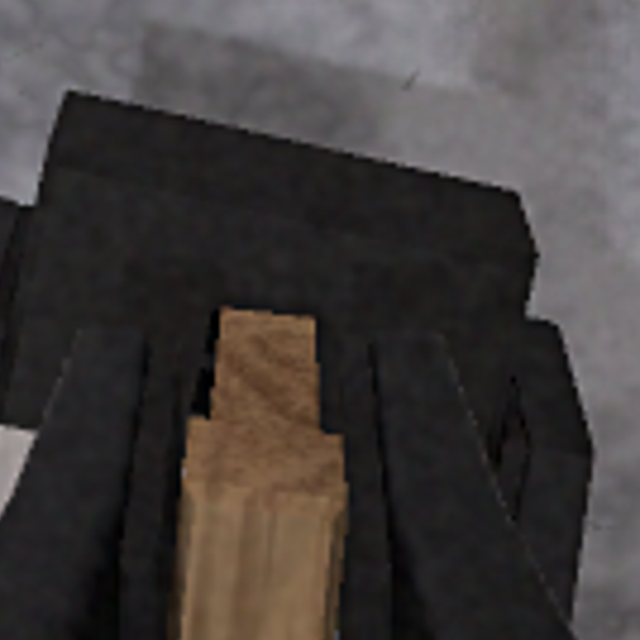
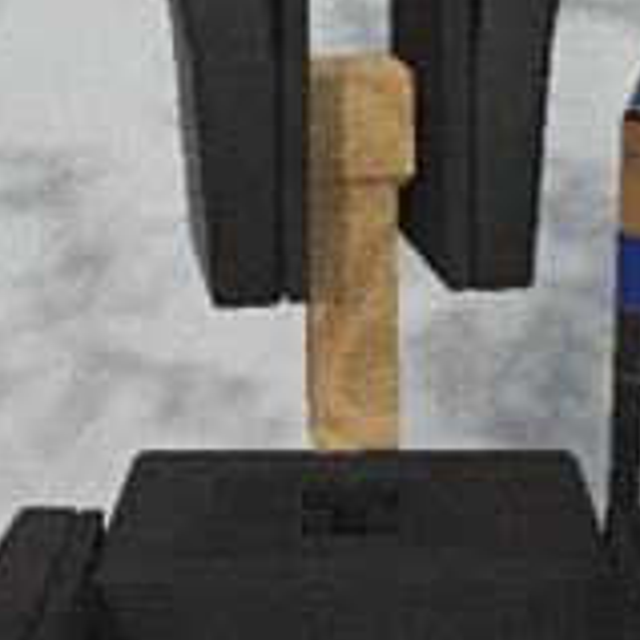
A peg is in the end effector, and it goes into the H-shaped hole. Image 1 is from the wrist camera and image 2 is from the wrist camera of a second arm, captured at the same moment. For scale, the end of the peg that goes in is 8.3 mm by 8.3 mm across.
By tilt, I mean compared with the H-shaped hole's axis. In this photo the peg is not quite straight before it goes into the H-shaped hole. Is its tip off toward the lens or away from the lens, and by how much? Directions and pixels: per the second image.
Toward the lens, 3.3°
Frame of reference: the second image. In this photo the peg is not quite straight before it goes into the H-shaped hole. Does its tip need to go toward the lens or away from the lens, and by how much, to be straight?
Away from the lens, 3.3°
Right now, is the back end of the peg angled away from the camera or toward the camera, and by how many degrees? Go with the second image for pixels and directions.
Away from the camera, 3.3 degrees
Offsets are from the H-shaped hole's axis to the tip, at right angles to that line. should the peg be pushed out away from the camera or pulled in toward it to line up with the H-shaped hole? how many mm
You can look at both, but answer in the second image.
pulled in toward the camera, 4 mm
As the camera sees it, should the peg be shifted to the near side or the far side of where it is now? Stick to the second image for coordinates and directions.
the near side
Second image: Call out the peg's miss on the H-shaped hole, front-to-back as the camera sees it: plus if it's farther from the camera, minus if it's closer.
+4 mm
